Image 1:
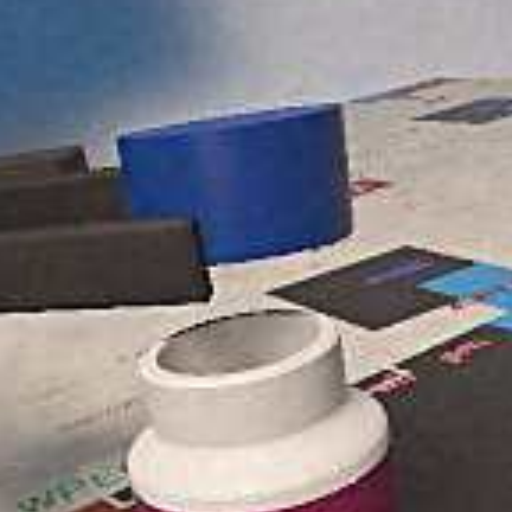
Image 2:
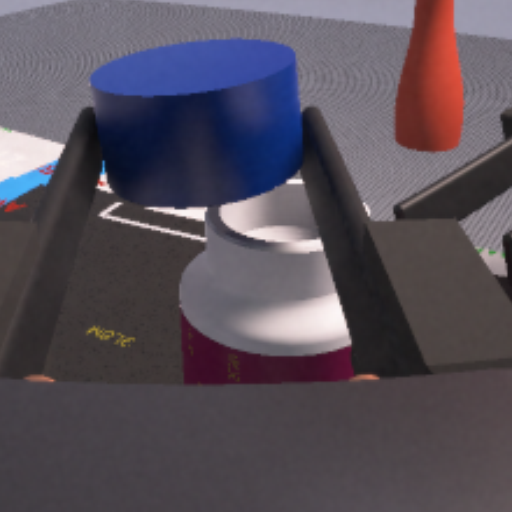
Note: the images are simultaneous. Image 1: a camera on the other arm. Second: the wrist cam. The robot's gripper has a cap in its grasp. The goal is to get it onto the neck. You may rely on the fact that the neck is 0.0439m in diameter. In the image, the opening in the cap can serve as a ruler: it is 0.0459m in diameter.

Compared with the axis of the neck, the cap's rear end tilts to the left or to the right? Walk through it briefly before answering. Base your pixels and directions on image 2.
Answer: Lower end at (205, 165)
20 mm back along its center line: (195, 89)
If it were straight, that would be at (202, 88)
The difference has a component of 7.5 px to the left
At about 4.15 px/mm, that's 7.5 / 4.15 = 1.8 mm
Its rear end leans asin(1.8 / 20) = 5° that way, so its lower end points to the right
=> left
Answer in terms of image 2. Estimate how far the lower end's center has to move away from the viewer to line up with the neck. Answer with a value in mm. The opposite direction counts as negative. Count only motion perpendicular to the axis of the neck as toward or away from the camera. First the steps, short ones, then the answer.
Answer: Image 2: lower end at (205, 165), neck at (287, 210)
Image 1: lower end at (245, 243), neck at (237, 343)
Let g be the gap along the axis, d the offset away from image 2's camera, and s the offset to the right in image 2
s ≈ -21.1 mm
In image 2 it looks 10.7 mm out along the axis: 0.9 g + 0.43 d + 0.03 s = 10.7
In image 1 it looks 6.0 mm across the axis (right is positive): 0.84 d - 0.55 s = 6.0
Solving: g = 15.8 mm, d = -6.7 mm
=> 6.7
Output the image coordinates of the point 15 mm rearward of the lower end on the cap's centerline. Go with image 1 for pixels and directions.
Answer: (236, 174)
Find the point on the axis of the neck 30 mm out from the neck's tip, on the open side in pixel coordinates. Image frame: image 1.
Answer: (210, 203)
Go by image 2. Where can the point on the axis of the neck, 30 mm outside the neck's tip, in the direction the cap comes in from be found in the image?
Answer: (288, 101)
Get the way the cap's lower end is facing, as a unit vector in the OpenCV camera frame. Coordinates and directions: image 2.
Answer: [0.12, 0.96, 0.27]
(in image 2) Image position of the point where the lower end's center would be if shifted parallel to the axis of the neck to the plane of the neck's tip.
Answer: (206, 222)
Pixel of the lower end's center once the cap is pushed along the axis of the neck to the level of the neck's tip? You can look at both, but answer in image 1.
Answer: (257, 309)
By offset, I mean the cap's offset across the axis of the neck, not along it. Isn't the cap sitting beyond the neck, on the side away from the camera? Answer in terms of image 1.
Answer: Yes
